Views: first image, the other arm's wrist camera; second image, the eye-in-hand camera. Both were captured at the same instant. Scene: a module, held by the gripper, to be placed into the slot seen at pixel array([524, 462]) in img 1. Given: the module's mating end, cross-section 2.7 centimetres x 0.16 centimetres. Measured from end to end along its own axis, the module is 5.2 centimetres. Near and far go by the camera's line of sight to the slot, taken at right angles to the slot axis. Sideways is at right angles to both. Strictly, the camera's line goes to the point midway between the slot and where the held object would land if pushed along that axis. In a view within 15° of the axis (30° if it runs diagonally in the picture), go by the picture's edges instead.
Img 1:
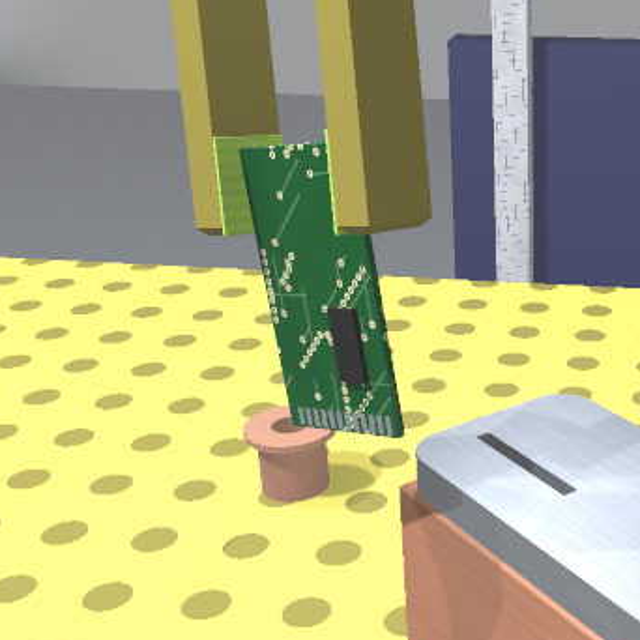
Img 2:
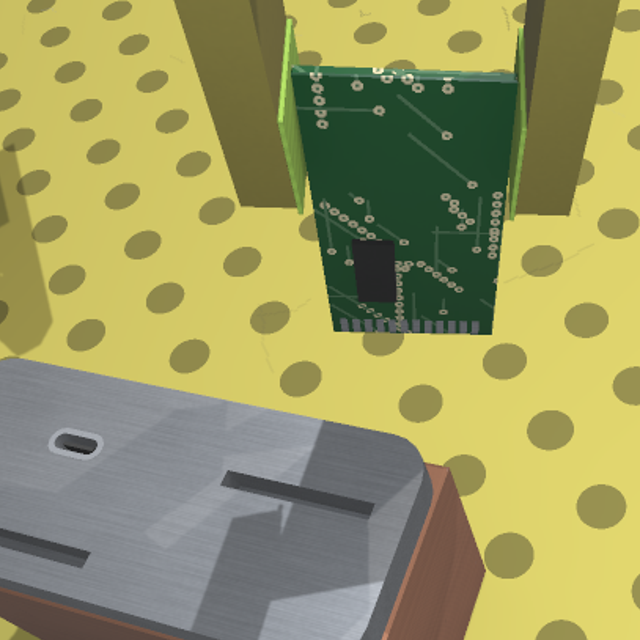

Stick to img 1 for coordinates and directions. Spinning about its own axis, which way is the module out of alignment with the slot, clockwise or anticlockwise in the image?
It's out anticlockwise.
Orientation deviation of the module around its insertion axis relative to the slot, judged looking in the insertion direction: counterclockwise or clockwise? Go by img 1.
counterclockwise
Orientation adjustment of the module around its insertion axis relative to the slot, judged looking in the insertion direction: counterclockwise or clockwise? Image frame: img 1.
clockwise
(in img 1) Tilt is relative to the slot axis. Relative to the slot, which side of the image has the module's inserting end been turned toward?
Right
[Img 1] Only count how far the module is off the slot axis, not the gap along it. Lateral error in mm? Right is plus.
-32.6 mm
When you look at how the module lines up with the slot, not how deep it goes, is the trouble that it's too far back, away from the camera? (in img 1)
No
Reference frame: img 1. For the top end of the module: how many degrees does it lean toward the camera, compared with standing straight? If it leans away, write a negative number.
-9.0°
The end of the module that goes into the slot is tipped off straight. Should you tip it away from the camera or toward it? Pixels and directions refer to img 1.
away
